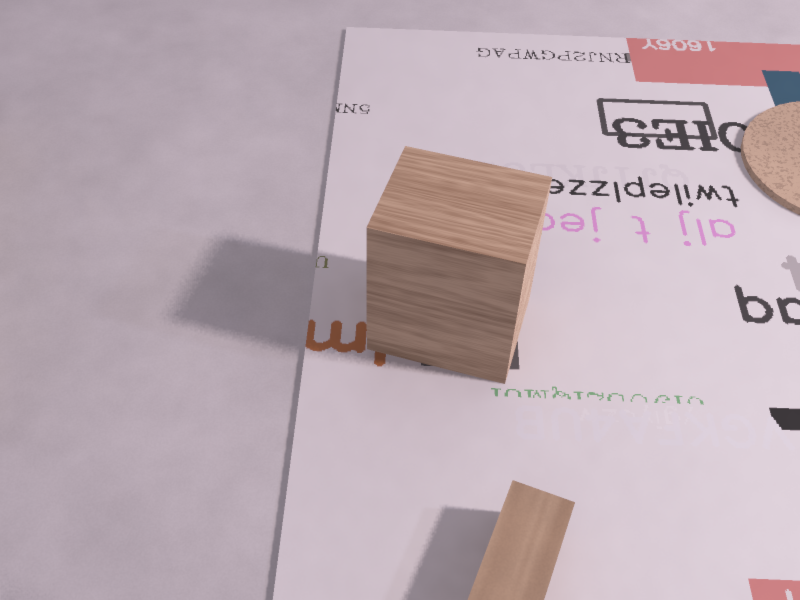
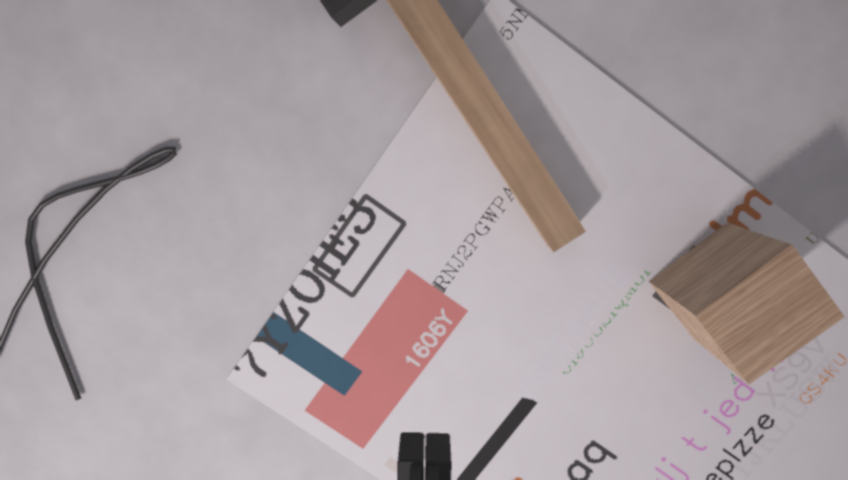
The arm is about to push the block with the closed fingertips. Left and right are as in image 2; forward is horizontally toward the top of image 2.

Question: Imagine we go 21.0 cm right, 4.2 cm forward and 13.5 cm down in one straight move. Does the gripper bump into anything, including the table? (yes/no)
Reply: no
